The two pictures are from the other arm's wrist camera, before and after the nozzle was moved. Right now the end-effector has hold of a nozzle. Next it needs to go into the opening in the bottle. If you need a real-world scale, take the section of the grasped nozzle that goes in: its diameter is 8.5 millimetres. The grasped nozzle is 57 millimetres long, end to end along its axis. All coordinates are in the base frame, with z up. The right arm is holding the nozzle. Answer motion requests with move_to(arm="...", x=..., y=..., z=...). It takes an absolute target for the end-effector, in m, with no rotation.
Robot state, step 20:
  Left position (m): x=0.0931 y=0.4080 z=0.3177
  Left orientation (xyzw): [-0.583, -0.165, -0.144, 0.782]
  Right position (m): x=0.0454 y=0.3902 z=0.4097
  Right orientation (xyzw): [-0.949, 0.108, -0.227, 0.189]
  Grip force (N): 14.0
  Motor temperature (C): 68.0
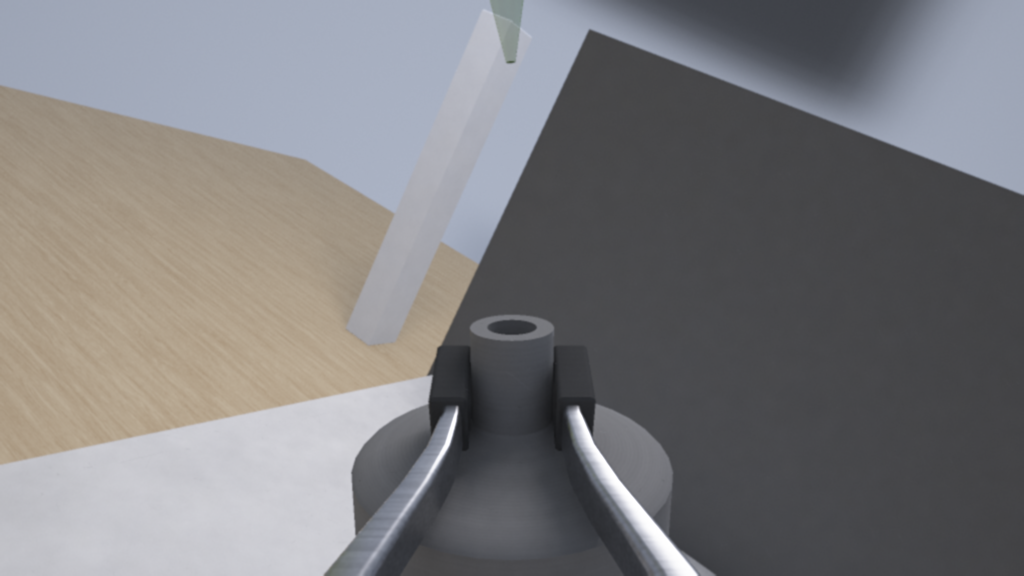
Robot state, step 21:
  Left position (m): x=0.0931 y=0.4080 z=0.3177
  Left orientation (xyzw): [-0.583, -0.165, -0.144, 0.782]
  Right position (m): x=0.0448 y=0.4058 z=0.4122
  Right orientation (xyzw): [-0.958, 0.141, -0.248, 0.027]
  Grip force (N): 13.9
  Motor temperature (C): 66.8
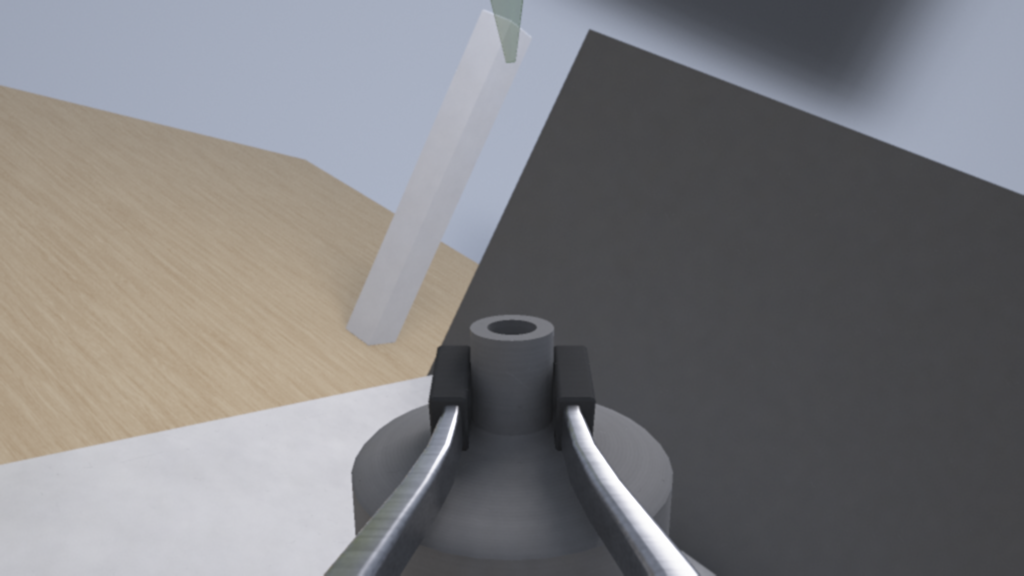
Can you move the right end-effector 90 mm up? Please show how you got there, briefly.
Now at x=0.0448 y=0.4058 z=0.4122
Move by x=0.0000 y=0.0000 z=0.0900
x: 0.0448 + 0.0000 = 0.0448
y: 0.4058 + 0.0000 = 0.4058
z: 0.4122 + 0.0900 = 0.5022
Answer: move_to(arm="right", x=0.0448, y=0.4058, z=0.5022)

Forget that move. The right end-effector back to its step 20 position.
move_to(arm="right", x=0.0454, y=0.3902, z=0.4097)
